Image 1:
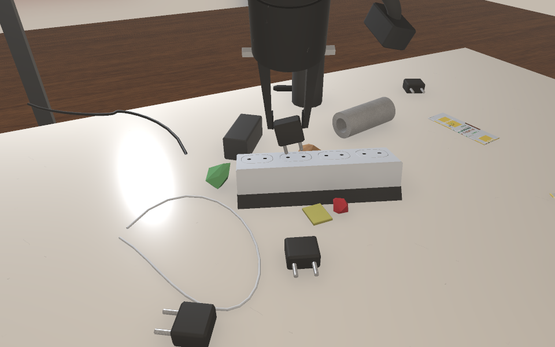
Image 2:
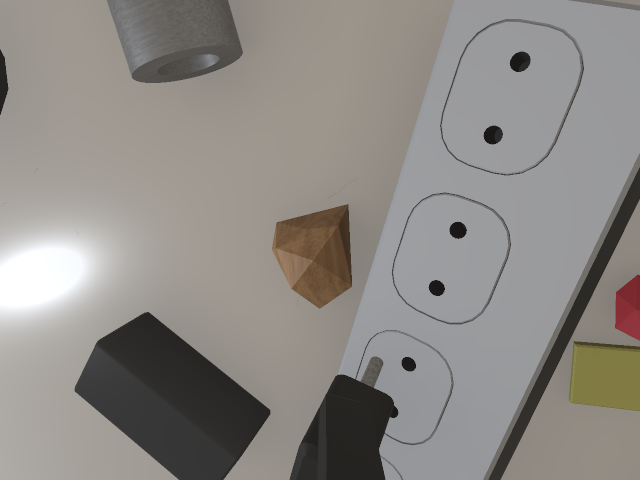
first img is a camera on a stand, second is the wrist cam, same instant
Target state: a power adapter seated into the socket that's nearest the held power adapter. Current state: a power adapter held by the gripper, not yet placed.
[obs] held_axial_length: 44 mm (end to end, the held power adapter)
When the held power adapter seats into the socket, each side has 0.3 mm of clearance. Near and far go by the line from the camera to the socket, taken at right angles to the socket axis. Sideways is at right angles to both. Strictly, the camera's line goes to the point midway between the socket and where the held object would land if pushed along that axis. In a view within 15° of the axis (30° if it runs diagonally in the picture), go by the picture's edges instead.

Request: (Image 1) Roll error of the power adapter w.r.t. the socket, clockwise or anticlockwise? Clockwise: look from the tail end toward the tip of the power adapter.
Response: Clockwise

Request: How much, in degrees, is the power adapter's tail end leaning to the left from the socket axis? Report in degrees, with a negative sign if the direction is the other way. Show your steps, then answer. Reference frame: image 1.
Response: Tip at (294, 151)
30 mm back along its center line: (288, 130)
If it were straight, that would be at (293, 128)
The difference has a component of 5.0 px to the left
At about 0.84 px/mm, that's 5.0 / 0.84 = 6.0 mm
Its tail end leans asin(6.0 / 30) = 12° that way, so its tip points to the right
Answer: 12

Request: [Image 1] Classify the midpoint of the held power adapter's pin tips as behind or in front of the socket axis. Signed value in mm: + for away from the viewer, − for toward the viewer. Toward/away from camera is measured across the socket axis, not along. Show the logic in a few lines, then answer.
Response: Image 1: tip at (294, 151), socket at (295, 157)
Image 2: tip at (369, 380), socket at (399, 388)
Let g be the gap along the axis, d the offset away from image 1's camera, and s the offset to the right in image 1
s ≈ -1.9 mm
In image 1 it looks 6.3 mm out along the axis: 0.95 g + 0.32 d = 6.3
In image 2 it looks -8.8 mm across the axis (right is positive): -0.99 d - 0.16 s = -8.8
Solving: g = 3.5 mm, d = 9.2 mm
Answer: 9.2

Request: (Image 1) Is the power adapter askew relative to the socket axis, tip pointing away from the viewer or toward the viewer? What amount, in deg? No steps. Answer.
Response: 13° away
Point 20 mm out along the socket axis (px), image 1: (295, 141)
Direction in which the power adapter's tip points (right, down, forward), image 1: [0.23, 0.81, 0.54]
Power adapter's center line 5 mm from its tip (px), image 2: (365, 391)
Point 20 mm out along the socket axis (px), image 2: (374, 417)
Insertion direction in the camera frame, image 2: [0.51, -0.17, 0.84]
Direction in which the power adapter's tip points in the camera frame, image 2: [0.38, -0.44, 0.82]
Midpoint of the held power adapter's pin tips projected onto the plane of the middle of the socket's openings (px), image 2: (374, 376)
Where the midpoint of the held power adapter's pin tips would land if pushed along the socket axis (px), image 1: (294, 154)
